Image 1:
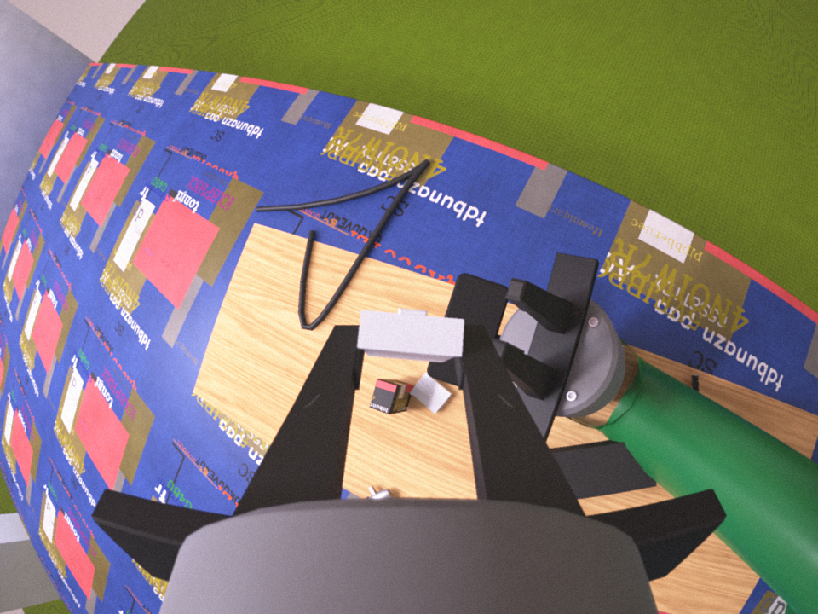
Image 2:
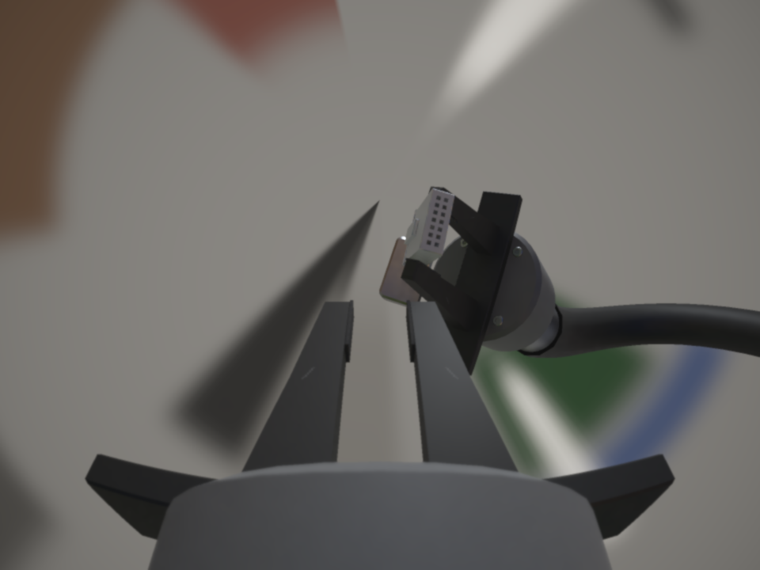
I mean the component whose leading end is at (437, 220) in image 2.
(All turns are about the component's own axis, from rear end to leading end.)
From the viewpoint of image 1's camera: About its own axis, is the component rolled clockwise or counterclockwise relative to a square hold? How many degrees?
clockwise, 5°

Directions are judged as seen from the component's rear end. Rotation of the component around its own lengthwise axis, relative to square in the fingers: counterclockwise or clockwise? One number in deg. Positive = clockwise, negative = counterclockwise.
5

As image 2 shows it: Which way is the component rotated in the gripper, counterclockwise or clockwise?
counterclockwise
